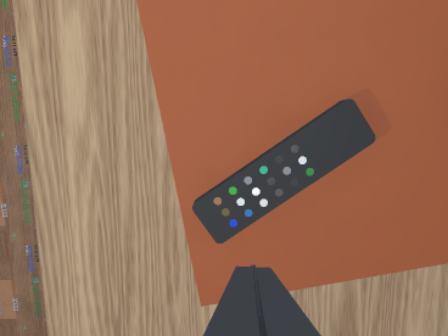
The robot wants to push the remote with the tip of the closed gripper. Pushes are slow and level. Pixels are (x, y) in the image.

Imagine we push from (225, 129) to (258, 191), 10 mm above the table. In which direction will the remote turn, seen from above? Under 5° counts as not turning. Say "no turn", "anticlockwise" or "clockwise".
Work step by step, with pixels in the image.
In the image, it goes mostly down.
The center of mass is at (281, 172).
The push's line passes left of the center of mass.
Pushing down, left of the center of mass, turns it counterclockwise.
Answer: anticlockwise
